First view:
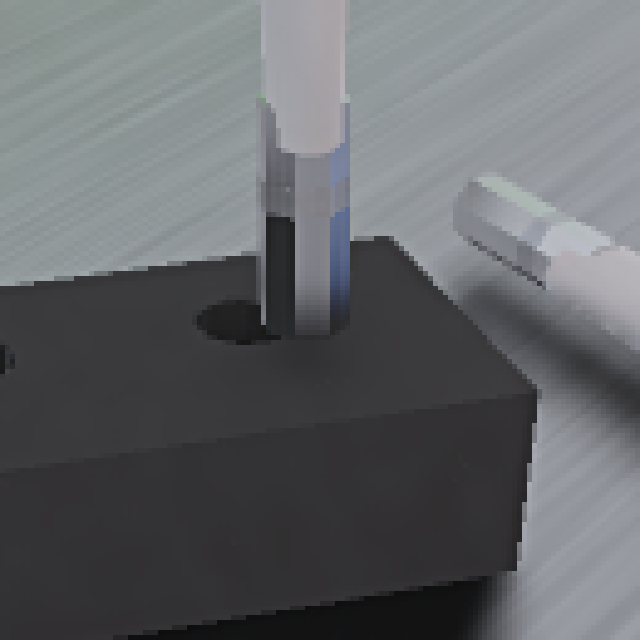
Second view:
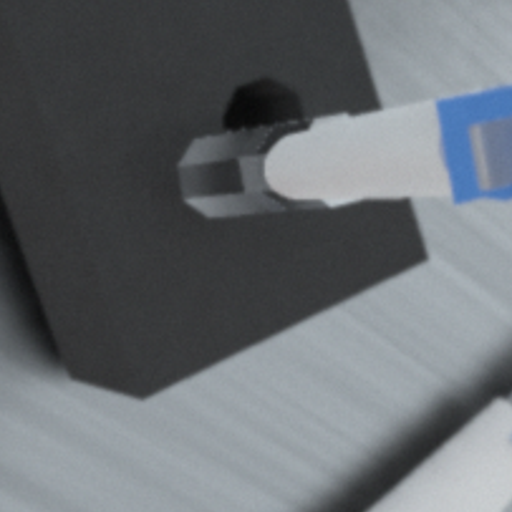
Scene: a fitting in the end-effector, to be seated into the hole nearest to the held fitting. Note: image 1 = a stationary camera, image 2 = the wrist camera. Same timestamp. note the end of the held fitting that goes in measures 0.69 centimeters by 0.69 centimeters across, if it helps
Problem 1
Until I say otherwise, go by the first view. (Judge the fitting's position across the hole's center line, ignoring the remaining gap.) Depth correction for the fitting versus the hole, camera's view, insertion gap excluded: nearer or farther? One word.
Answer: farther
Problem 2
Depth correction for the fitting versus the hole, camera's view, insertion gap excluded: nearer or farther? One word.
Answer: farther
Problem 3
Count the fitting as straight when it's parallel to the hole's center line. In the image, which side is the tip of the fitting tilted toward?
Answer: Right
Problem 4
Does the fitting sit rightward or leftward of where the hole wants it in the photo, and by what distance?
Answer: Rightward, 5.1 mm
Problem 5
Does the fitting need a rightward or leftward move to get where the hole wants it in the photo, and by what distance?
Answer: Leftward, 5.1 mm
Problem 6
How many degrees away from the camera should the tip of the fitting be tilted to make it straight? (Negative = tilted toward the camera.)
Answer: 4°
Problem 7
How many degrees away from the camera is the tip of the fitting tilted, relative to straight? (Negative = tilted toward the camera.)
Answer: -4°
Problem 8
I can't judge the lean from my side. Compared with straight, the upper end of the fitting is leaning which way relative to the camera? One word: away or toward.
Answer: away
